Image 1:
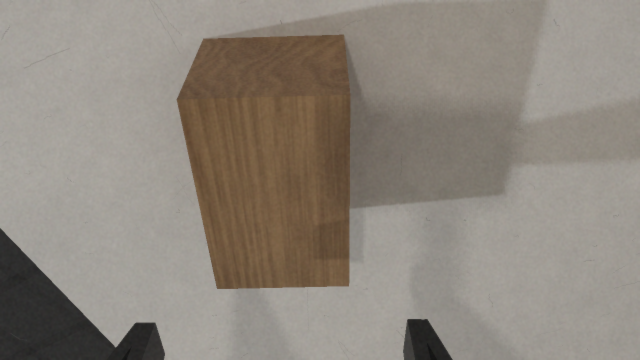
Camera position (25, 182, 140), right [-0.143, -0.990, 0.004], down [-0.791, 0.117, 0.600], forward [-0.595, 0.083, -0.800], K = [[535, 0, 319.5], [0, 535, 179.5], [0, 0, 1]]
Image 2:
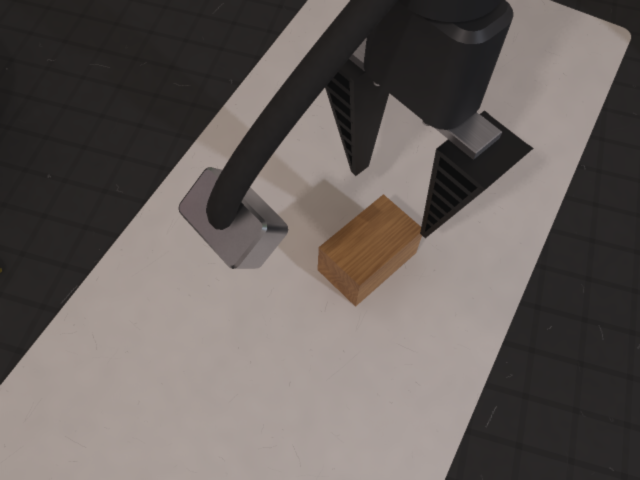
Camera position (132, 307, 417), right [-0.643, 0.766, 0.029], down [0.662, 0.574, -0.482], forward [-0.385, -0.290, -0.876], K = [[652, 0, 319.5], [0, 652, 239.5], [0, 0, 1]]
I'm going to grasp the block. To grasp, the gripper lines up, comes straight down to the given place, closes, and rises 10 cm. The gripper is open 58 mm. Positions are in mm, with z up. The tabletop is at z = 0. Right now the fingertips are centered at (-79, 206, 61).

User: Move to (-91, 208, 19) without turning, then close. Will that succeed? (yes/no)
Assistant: yes
